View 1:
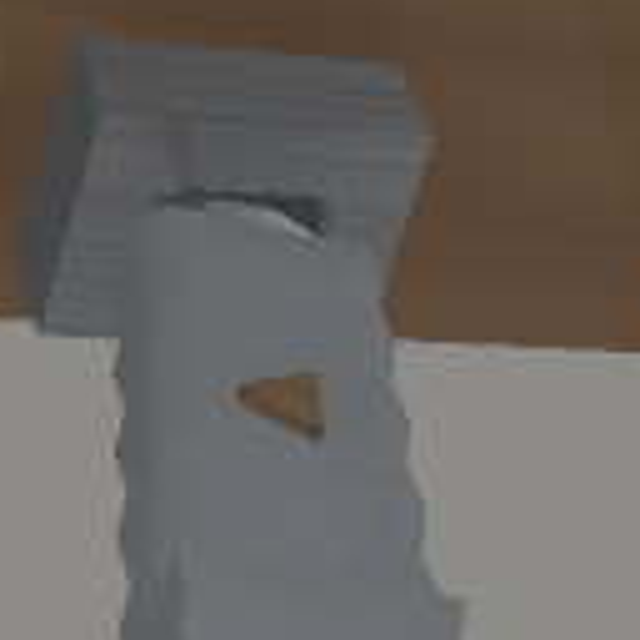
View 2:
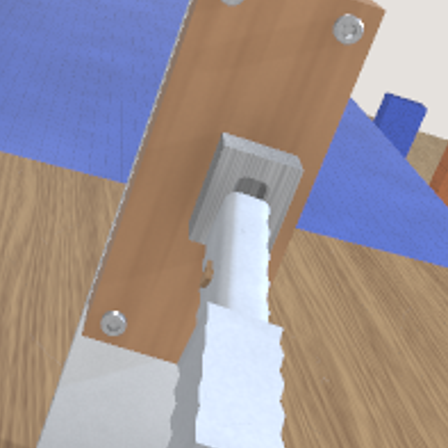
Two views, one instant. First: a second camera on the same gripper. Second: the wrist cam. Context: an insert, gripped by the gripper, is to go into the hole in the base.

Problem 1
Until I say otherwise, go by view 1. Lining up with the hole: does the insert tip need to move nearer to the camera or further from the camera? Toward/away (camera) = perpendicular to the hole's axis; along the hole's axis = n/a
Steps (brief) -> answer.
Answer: View 1: tip at [240, 222], hole at [236, 236]
View 2: tip at [238, 206], hole at [245, 205]
Let g be the gap along the axis, d the offset away from view 1's camera, and s the offset to the right in view 1
s ≈ 0.6 mm
In view 1 it looks -0.6 mm out along the axis: 0.66 g + 0.75 d = -0.6
In view 2 it looks -1.4 mm across the axis (right is positive): 1.0 d - 0.05 s = -1.4
Solving: g = 0.6 mm, d = -1.4 mm
Final answer: Further
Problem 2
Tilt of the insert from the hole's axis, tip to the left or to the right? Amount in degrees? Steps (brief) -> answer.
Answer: Tip at [240, 222]
30 mm back along its center line: [277, 580]
If it were straight, that would be at [396, 610]
The difference has a component of 99.7 px to the left
At about 20.88 px/mm, that's 99.7 / 20.88 = 4.8 mm
Its rear end leans asin(4.8 / 30) = 9° that way, so its tip points to the right
Final answer: 9° right
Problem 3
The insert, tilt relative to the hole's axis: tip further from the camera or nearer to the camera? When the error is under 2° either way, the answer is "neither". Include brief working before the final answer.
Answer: Tip at [240, 222]
30 mm back along its center line: [277, 580]
If it were straight, that would be at [396, 610]
The difference has a component of 62.8 px nearer to the camera
At about 14.56 px/mm, that's 62.8 / 14.56 = 4.3 mm
Its rear end leans asin(4.3 / 30) = 8° that way, so its tip points further from the camera
Final answer: Further
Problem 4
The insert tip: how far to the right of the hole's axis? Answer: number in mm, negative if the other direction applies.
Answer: 0.6
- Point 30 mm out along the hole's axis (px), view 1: [389, 623]
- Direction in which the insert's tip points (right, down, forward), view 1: [-0.03, -0.39, 0.92]
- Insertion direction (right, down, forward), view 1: [-0.23, -0.45, 0.86]
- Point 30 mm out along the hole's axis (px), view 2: [260, 287]
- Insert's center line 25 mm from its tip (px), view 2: [232, 296]
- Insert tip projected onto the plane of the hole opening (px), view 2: [237, 204]
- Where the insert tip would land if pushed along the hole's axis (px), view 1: [238, 215]
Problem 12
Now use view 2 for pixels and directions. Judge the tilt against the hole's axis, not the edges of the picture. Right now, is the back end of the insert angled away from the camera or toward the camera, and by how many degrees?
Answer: Away from the camera, 10 degrees
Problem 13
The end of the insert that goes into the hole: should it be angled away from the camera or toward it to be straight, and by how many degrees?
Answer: Away from the camera, 10°
